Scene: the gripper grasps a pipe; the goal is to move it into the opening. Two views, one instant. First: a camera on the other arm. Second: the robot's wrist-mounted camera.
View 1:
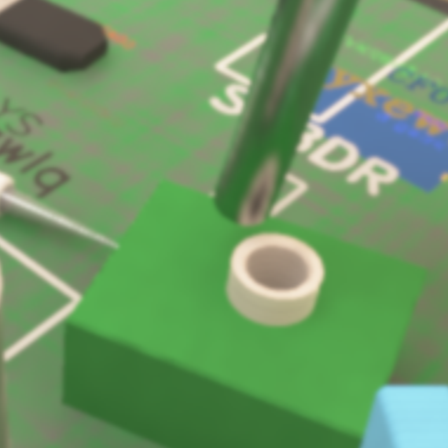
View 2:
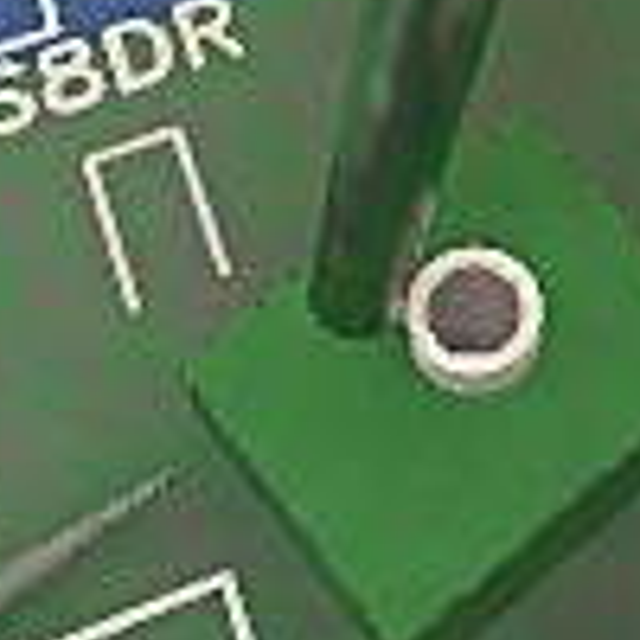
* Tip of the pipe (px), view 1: (243, 200)
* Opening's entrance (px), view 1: (277, 265)
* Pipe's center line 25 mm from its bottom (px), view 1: (270, 127)
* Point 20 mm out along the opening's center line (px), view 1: (294, 198)
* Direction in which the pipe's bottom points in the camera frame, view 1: [-0.09, 0.56, 0.82]
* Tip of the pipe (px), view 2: (355, 294)
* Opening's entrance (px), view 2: (474, 309)
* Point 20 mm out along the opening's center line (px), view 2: (471, 252)
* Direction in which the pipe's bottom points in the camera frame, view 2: [-0.20, 0.53, 0.83]
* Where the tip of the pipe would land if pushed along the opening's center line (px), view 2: (358, 307)
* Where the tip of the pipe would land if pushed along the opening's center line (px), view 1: (239, 216)
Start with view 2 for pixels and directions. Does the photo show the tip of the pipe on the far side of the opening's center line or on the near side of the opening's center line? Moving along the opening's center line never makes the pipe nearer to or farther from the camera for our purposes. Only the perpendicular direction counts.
Far side
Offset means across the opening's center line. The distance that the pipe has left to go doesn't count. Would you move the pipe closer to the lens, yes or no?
Yes
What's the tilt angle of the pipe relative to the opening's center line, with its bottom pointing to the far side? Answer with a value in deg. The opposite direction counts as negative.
2.1
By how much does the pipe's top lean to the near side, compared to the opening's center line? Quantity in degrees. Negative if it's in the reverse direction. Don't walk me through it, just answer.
2.1
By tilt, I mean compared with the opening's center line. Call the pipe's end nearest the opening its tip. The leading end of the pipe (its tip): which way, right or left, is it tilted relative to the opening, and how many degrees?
Left, 10.2°
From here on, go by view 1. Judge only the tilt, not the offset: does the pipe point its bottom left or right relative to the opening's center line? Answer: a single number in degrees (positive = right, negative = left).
-6.2
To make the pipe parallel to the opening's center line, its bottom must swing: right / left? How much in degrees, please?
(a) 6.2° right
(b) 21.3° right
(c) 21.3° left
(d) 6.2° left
a
